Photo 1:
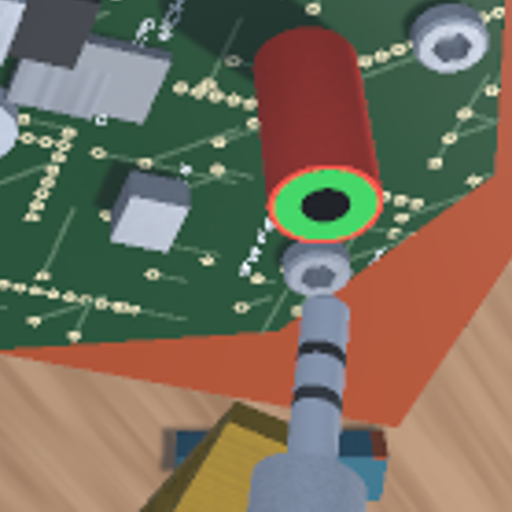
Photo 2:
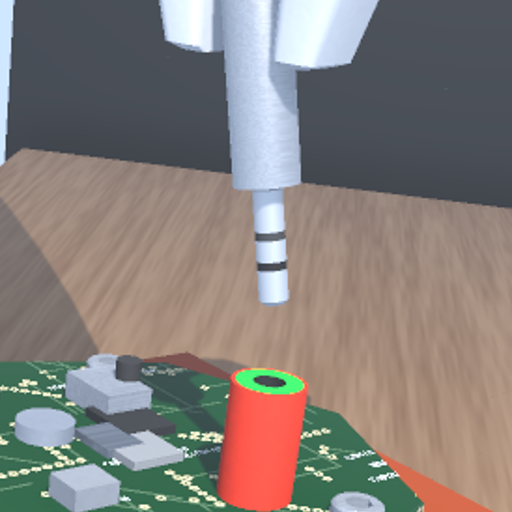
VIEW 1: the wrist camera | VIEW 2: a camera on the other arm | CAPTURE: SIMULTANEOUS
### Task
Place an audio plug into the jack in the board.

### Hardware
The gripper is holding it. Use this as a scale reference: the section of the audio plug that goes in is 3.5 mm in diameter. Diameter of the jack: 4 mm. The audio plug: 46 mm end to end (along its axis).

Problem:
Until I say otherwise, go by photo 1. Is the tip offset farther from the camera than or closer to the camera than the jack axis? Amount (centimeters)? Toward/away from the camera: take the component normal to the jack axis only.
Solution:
closer, 0.06 cm

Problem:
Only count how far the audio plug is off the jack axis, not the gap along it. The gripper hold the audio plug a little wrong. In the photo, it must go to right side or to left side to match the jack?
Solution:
Right side

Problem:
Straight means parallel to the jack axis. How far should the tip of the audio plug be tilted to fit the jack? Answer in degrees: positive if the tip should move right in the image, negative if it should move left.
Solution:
-12°
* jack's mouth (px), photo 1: (325, 205)
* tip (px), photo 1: (326, 304)
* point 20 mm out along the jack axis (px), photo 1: (359, 441)
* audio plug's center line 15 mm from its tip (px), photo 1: (307, 500)
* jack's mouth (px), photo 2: (269, 381)
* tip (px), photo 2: (274, 303)
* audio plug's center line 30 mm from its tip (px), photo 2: (258, 40)
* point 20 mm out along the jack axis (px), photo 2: (292, 218)
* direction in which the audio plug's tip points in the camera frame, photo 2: [0.09, 0.95, 0.30]
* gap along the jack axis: 0.94 cm
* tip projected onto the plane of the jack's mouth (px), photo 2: (263, 378)
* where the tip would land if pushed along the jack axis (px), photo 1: (312, 201)

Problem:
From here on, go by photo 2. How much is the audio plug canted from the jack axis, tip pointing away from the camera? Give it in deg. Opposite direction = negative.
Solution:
-4
